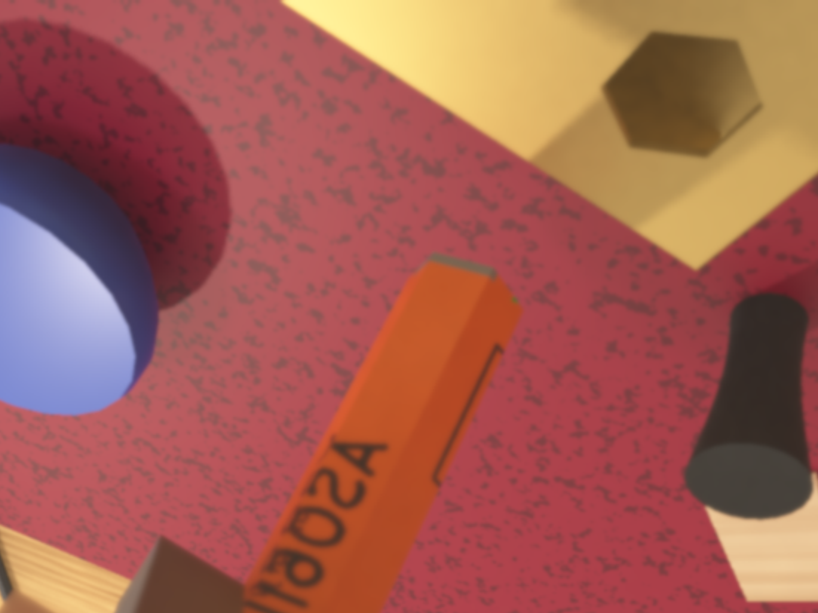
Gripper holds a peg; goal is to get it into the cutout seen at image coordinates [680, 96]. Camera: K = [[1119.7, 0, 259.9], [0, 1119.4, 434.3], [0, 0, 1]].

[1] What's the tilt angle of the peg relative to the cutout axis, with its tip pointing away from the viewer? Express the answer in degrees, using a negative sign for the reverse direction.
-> -10
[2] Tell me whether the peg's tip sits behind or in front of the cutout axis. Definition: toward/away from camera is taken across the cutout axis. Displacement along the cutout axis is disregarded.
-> behind
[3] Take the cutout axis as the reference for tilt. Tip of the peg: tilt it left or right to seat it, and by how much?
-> Left by 6°
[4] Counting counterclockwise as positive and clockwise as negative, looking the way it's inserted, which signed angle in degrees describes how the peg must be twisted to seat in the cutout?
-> -2°
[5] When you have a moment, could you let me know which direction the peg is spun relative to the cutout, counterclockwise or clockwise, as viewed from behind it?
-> Counterclockwise
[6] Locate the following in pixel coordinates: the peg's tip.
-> (464, 294)
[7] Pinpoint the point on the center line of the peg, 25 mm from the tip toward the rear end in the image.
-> (395, 431)
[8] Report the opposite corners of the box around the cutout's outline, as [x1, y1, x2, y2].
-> [603, 31, 760, 157]
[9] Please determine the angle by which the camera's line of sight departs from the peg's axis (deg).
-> 55
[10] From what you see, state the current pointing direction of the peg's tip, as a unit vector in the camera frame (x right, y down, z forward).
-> [0.45, -0.80, 0.40]
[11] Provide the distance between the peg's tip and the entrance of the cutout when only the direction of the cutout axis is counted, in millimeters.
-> 1.9
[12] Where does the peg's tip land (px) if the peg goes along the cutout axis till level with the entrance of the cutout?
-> (468, 285)
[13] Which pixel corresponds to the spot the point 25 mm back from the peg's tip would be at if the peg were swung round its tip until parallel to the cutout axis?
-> (418, 421)
